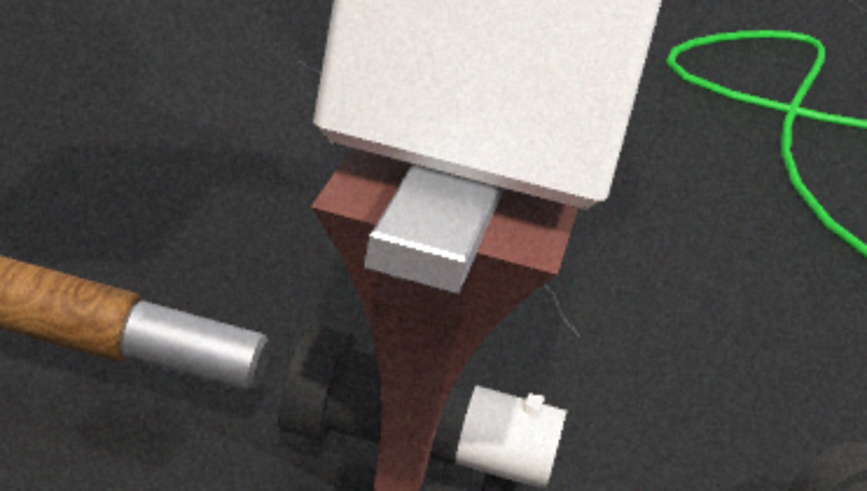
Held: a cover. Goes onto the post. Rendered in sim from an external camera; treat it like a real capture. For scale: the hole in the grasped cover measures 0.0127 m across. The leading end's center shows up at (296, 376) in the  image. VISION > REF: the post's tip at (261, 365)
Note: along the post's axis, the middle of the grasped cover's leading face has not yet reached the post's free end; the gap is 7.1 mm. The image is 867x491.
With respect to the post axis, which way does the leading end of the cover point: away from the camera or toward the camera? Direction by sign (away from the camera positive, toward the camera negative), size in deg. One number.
0
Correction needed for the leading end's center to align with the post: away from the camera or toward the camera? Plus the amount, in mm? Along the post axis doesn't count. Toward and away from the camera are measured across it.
Can't tell exactly from this view: somewhere between 6.0 mm toward and 4.0 mm away. A closer look or another angle would help.
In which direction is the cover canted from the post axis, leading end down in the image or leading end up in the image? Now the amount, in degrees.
0°
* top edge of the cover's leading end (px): (311, 321)
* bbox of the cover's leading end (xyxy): [277, 322, 314, 430]
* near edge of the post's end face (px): (256, 363)
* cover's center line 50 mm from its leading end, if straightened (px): (551, 447)
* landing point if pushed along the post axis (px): (261, 366)
